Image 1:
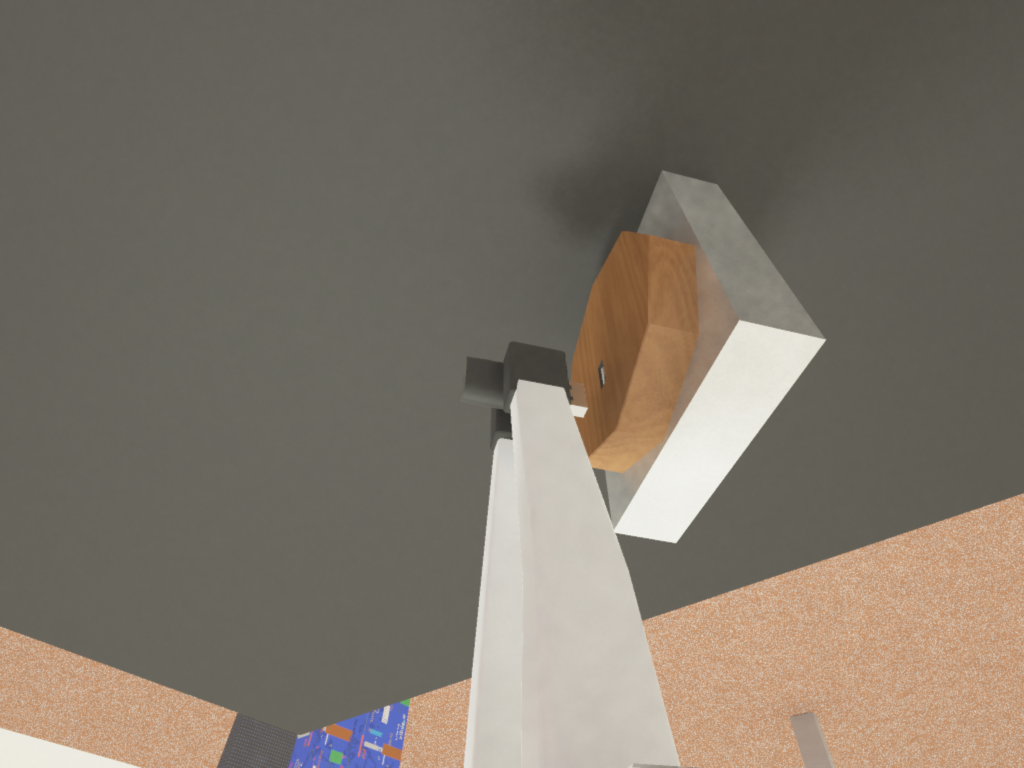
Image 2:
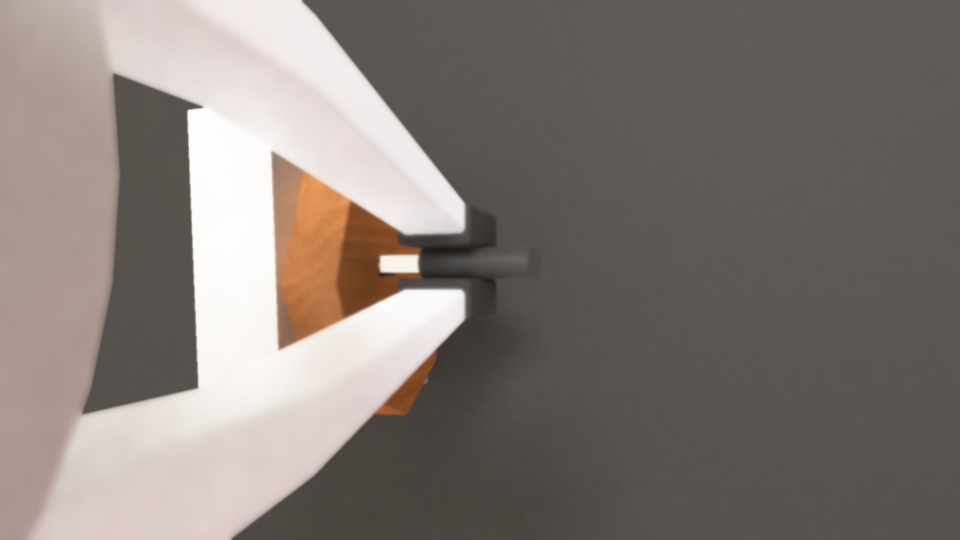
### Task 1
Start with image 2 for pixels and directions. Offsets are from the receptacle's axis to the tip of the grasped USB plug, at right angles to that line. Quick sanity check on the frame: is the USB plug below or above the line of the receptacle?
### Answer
Above
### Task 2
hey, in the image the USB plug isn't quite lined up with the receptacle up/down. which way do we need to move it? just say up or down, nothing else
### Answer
down
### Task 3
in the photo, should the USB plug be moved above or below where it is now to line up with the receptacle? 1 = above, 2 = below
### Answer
2
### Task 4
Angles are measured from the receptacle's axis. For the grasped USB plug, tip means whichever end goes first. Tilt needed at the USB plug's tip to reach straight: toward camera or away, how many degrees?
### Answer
Toward, 3°
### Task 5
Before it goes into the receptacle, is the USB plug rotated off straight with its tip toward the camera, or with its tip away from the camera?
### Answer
It's rotated with its tip away from the camera.
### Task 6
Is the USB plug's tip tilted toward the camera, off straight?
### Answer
No.
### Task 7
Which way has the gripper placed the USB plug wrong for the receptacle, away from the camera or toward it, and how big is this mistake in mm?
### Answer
Toward the camera, 15 mm.
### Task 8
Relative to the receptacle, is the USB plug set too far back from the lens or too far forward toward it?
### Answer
Too far forward toward the lens, 15 mm.
